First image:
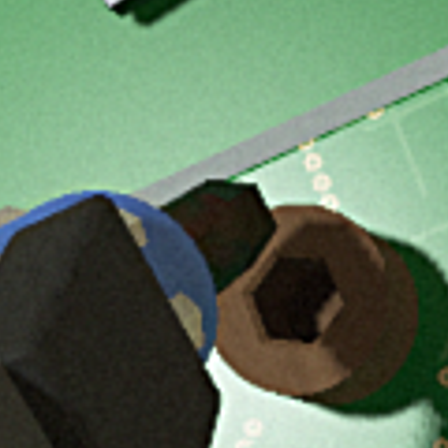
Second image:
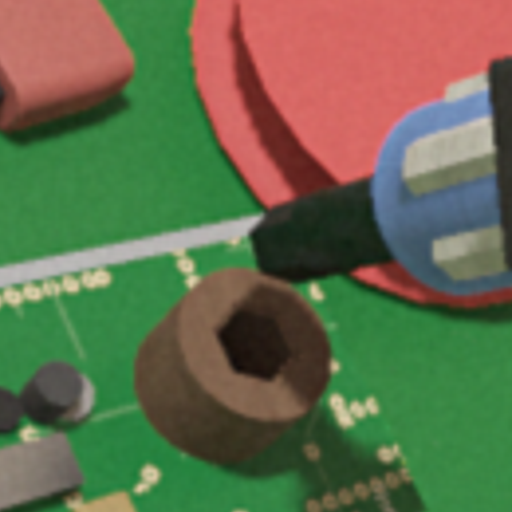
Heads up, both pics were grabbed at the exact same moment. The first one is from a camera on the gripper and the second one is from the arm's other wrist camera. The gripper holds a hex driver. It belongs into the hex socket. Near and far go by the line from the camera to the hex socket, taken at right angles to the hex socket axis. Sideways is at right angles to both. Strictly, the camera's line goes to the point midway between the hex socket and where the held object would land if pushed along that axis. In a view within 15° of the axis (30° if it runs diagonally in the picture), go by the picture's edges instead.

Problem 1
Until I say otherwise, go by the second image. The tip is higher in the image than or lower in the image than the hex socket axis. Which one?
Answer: higher

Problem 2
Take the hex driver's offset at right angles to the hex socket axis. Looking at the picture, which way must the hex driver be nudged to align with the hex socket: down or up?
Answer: Down

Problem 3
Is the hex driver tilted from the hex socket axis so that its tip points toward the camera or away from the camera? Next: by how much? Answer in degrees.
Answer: 15° away

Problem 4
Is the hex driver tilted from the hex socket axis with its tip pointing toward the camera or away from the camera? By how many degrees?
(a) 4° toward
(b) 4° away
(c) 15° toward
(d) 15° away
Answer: d

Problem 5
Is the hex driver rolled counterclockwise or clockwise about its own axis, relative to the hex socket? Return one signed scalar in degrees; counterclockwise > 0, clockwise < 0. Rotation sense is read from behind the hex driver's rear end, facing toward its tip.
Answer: 0
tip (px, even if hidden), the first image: [233, 221]
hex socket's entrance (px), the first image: [294, 298]
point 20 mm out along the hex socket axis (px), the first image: [229, 268]
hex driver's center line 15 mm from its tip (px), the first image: [183, 254]
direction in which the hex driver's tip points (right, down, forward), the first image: [0.21, -0.23, 0.95]
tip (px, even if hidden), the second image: [282, 245]
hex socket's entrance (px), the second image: [257, 342]
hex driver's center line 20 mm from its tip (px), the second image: [376, 219]
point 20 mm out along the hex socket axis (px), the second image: [343, 260]
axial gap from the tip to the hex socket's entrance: 11.9 mm
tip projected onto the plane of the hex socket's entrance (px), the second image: [233, 294]
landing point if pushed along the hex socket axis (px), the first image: [271, 241]
